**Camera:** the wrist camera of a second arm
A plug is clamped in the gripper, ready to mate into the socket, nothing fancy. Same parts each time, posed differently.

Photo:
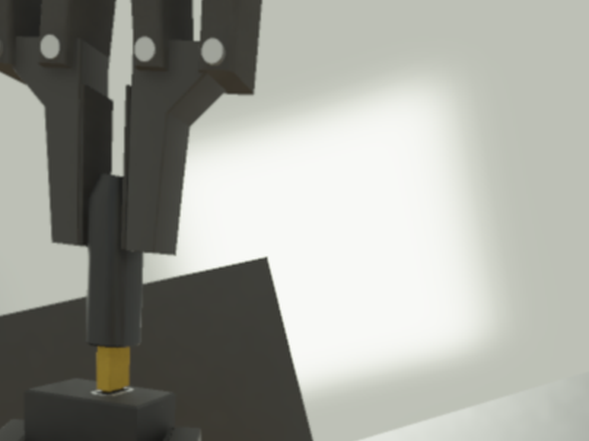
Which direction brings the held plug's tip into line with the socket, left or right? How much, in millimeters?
0.0 mm
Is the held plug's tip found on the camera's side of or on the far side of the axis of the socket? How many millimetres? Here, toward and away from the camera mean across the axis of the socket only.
0.0 mm
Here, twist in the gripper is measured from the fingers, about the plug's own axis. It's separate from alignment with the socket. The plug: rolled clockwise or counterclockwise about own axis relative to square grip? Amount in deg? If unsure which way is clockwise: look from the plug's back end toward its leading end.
0°
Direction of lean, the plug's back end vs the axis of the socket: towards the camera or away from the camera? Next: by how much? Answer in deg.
0°

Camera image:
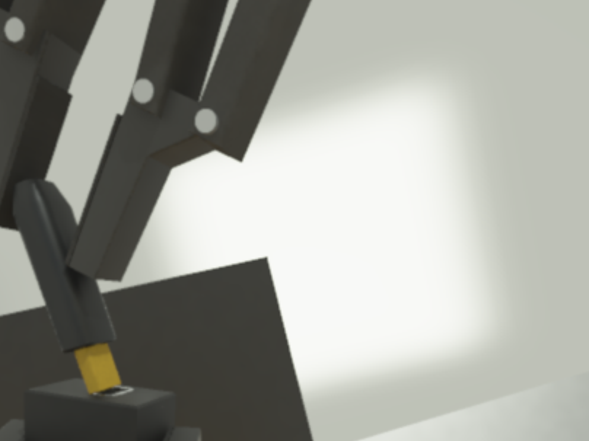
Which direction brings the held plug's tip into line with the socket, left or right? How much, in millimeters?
Right, 1.8 mm
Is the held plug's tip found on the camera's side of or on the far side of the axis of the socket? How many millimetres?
Camera's side, 2.9 mm
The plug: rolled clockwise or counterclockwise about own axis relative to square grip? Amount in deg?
Counterclockwise, 2°
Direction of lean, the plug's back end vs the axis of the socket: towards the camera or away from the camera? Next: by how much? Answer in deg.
Away, 9°

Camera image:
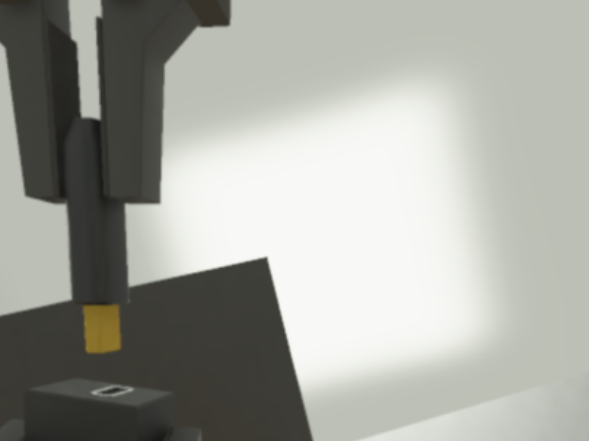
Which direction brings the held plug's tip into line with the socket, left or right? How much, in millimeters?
Right, 2.4 mm
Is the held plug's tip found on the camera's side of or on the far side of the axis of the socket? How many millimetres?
Camera's side, 6.9 mm
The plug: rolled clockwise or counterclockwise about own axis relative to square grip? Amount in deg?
Clockwise, 4°
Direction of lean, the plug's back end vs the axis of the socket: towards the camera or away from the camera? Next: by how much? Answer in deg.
Away, 2°

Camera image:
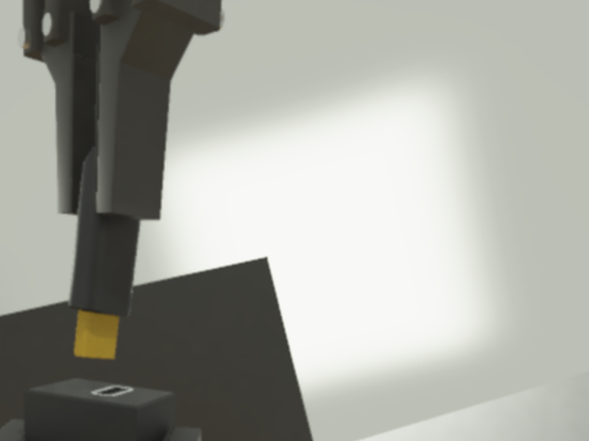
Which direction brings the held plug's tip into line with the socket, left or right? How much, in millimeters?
Right, 4.7 mm
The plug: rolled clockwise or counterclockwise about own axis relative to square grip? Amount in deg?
Counterclockwise, 13°
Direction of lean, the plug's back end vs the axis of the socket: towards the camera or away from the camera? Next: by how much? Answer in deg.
Away, 4°

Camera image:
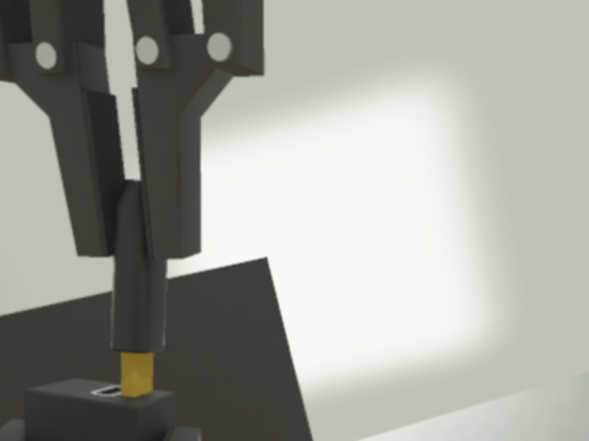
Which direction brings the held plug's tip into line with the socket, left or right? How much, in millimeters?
Left, 5.9 mm
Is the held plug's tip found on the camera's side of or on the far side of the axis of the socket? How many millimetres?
Camera's side, 3.2 mm
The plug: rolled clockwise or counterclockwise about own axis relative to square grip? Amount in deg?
0°
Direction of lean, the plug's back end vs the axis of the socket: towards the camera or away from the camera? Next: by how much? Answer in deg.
Away, 1°

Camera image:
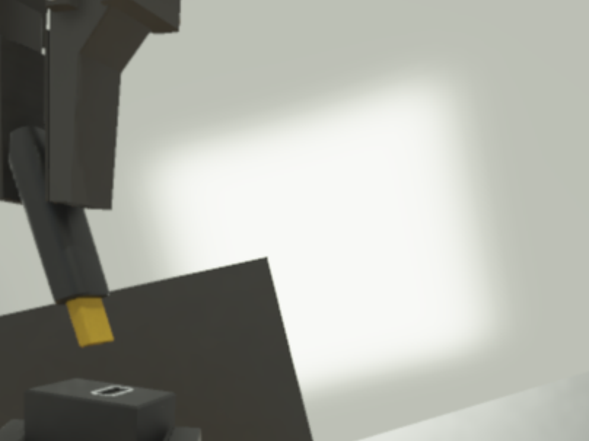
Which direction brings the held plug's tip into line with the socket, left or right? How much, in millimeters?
Right, 4.0 mm
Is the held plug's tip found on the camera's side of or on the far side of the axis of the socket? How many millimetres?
Camera's side, 1.5 mm
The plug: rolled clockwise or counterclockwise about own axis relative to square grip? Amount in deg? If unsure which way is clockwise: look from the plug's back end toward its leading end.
Counterclockwise, 14°
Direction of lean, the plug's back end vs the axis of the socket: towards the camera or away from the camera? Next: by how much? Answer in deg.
Away, 11°

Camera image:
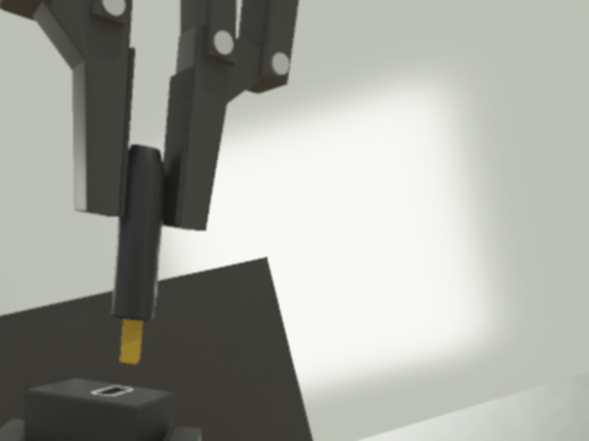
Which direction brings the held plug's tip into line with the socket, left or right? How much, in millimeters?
Left, 4.1 mm
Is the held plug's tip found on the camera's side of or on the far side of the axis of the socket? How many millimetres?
Far side, 0.2 mm
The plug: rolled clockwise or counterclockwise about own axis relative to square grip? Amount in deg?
Clockwise, 22°
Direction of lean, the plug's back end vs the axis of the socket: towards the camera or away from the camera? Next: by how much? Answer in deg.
Towards, 1°

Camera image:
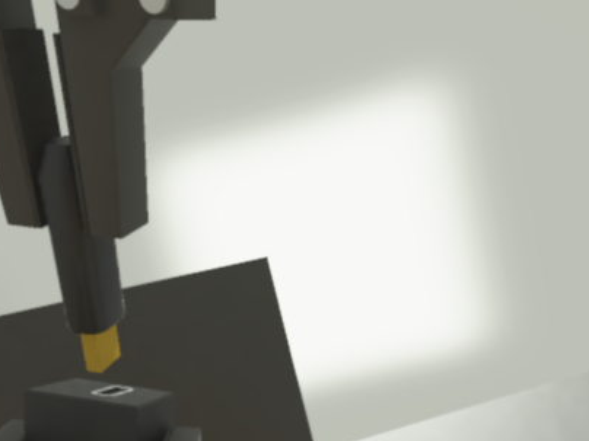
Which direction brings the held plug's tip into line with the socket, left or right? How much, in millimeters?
Right, 2.3 mm
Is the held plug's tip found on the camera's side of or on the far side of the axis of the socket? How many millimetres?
Camera's side, 3.7 mm
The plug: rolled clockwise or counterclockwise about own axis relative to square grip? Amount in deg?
0°
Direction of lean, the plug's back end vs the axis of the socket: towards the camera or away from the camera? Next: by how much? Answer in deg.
Towards, 19°
